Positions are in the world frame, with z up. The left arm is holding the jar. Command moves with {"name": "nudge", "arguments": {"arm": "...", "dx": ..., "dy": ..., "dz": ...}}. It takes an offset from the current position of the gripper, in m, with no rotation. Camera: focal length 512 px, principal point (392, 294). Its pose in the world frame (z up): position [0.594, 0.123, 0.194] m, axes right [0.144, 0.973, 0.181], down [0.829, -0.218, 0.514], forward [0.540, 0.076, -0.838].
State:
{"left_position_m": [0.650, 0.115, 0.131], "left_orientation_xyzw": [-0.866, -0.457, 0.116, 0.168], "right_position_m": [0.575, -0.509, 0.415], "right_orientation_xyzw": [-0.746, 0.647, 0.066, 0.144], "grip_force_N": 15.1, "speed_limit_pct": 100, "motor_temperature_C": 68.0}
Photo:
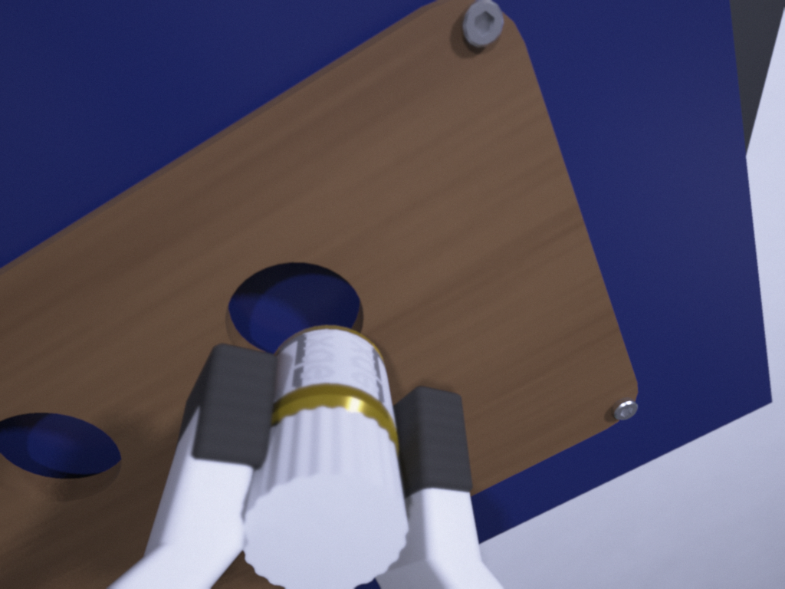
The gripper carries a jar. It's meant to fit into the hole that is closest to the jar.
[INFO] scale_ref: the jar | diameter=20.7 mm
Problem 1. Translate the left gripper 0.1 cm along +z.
{"name": "nudge", "arguments": {"arm": "left", "dx": 0.000, "dy": 0.000, "dz": 0.001}}
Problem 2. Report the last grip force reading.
15.1 N
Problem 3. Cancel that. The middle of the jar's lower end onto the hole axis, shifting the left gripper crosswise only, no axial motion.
{"name": "nudge", "arguments": {"arm": "left", "dx": -0.003, "dy": -0.005, "dz": 0.000}}
